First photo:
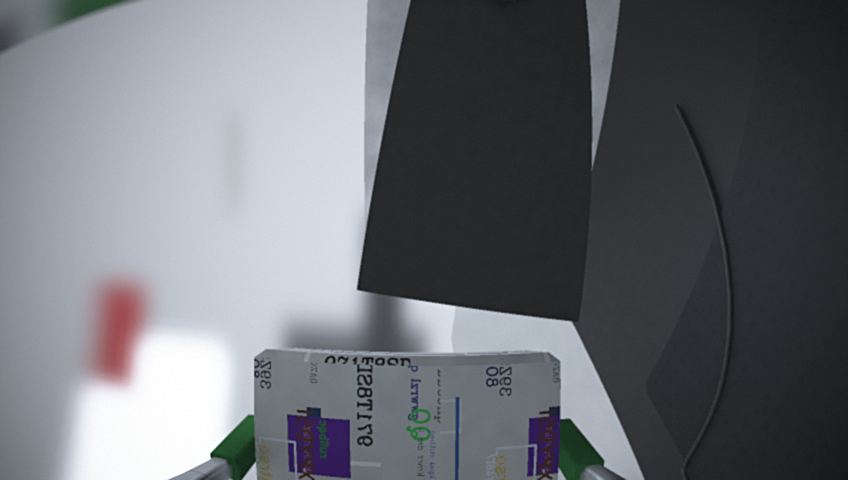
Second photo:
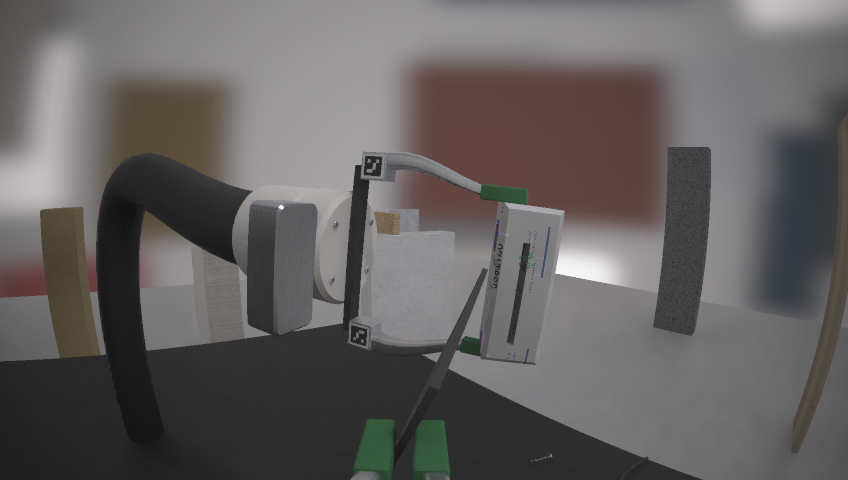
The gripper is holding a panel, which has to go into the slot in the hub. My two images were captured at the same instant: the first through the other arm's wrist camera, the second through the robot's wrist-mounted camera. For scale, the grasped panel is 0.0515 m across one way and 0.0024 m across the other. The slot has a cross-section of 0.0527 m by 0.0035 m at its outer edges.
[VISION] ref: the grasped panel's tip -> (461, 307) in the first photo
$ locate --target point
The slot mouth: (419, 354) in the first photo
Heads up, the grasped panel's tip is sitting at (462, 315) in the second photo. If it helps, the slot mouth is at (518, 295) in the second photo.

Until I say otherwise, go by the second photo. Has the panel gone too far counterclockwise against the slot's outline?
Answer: No
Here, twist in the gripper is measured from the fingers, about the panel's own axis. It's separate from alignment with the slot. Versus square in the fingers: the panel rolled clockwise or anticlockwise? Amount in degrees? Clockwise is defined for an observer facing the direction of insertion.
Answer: 21.8 degrees clockwise
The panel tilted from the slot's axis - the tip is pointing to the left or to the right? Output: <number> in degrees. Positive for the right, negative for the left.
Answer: +10.4
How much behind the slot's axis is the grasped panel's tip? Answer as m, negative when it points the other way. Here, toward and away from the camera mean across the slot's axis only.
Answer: +0.001
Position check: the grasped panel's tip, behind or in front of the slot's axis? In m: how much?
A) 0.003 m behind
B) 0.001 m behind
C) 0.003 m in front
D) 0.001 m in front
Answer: B
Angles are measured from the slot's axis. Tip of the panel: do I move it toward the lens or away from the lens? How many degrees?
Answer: Away from the lens, 5.0°
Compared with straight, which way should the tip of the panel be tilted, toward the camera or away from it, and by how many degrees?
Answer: Away from the camera, 5.0°
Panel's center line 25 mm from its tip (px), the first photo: (476, 197)
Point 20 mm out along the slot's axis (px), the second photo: (524, 307)
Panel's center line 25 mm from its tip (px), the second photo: (451, 340)
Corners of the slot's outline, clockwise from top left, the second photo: (523, 242), (530, 243), (513, 345), (506, 344)
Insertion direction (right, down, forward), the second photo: [0.12, -0.11, 0.99]
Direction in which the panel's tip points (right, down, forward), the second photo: [0.27, -0.23, 0.93]
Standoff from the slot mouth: 0.011 m
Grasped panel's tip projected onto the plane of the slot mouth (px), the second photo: (463, 308)
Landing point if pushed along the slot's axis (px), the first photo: (462, 358)
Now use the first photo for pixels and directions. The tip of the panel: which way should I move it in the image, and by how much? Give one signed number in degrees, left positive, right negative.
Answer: -8.3°
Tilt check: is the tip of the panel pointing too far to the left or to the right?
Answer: left
